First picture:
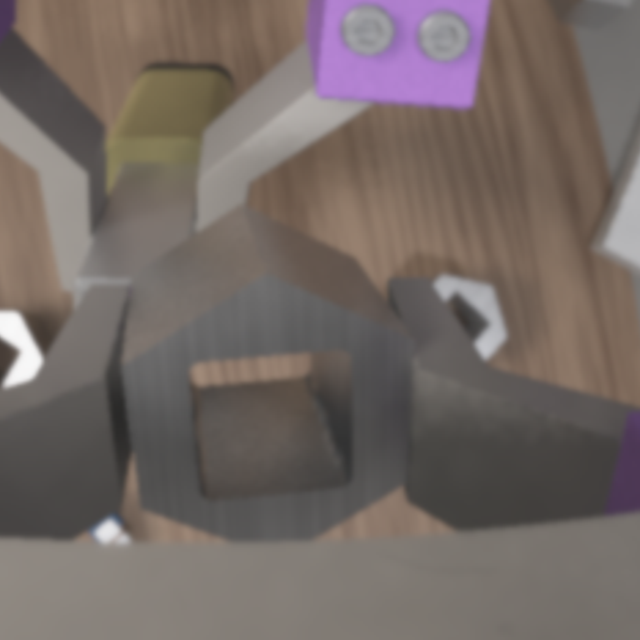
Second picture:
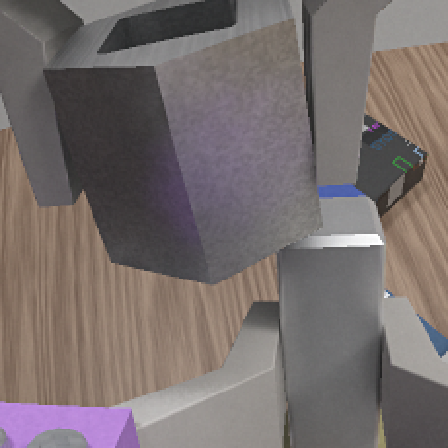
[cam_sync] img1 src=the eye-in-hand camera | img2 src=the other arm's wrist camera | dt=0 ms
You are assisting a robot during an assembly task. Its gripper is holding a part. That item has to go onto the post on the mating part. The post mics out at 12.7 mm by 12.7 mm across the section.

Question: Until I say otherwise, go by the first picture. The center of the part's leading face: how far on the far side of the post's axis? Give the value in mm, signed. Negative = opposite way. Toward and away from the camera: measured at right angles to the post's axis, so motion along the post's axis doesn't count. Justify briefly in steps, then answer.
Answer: The first picture: leading end at [247, 326], post at [130, 333]
The second picture: leading end at [216, 212], post at [327, 215]
Let g be the gap along the axis, d the offset away from the first picture's camera, and s the offset to the right in the first picture
s ≈ 12.6 mm
In the first picture it looks -3.7 mm out along the axis: 0.53 g + 0.84 d - 0.1 s = -3.7
In the second picture it looks 0.7 mm out along the axis: 0.9 g + 0.43 d + 0.03 s = 0.7
Solving: g = 2.5 mm, d = -4.5 mm
So: -4.5
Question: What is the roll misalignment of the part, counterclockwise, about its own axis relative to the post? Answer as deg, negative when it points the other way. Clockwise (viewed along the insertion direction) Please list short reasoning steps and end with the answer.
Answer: Across its leading end, its midline runs from [137, 334] to [356, 316]
Matched to the post, that would run from [137, 327] to [355, 323]
So it's rolled about 4° counterclockwise
So: +4
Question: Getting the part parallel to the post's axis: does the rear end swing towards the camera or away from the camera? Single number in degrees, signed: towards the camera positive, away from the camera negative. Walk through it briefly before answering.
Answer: Leading end at [247, 326]
20 mm back along its center line: [269, 412]
If it were straight, that would be at [247, 441]
The difference has a component of 30.0 px towards the camera
At about 9.27 px/mm, that's 30.0 / 9.27 = 3.2 mm
Its rear end leans asin(3.2 / 20) = 9° that way, so its leading end points away from the camera
So: -9
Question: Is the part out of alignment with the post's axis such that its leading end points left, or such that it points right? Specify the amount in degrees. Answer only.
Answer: 4° left
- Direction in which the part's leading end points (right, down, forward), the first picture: [-0.10, -0.23, 0.97]
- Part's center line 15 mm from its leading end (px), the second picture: [187, 94]
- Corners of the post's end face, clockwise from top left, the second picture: [284, 199], [367, 195], [377, 233], [282, 237]
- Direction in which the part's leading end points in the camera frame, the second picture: [0.11, 0.78, 0.61]
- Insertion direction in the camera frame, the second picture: [0.03, 0.88, 0.48]
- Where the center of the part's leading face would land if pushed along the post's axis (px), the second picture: [218, 230]
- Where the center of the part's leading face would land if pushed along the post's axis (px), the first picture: [247, 315]
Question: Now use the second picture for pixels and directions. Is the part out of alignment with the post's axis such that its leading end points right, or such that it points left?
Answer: Right
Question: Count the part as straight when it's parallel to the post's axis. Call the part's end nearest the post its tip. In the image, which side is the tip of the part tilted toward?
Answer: Right
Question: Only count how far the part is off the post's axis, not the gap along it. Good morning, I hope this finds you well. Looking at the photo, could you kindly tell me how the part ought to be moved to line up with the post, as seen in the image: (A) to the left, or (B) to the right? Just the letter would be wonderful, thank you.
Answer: B
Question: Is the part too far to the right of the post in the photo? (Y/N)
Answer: N
